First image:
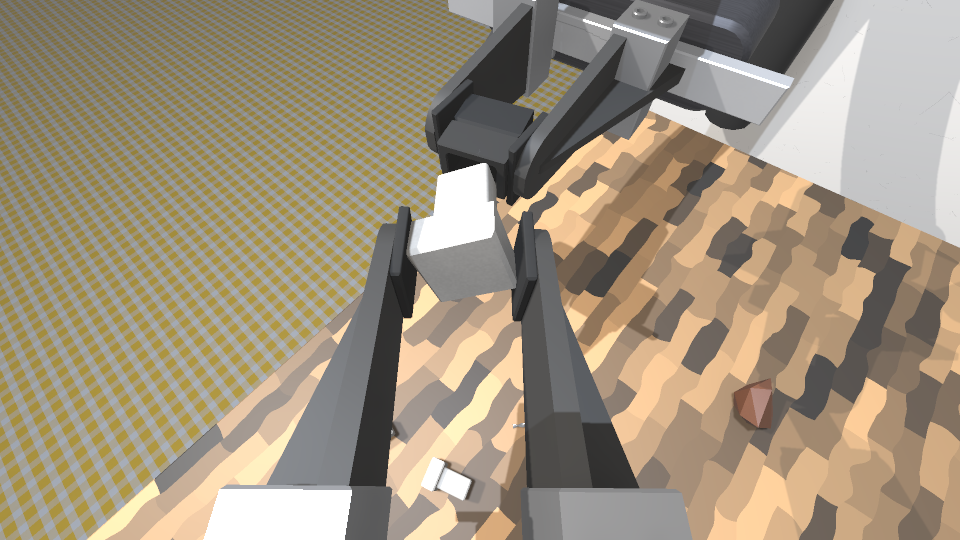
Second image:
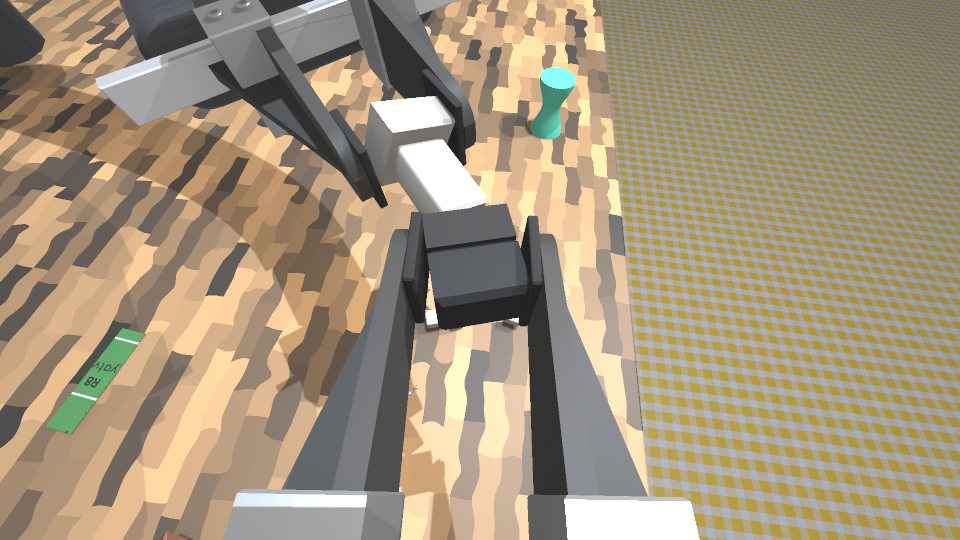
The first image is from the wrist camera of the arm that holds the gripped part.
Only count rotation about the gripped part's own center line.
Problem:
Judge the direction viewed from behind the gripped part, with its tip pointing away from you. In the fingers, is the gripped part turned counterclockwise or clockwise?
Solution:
Counterclockwise
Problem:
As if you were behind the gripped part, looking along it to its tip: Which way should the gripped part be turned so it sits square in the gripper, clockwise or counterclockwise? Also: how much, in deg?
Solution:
Clockwise, 21.4 degrees
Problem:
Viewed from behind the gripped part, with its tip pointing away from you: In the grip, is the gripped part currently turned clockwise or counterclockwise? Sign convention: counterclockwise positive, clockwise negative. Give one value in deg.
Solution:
21.4
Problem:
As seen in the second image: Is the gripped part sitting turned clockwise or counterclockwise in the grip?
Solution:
Clockwise
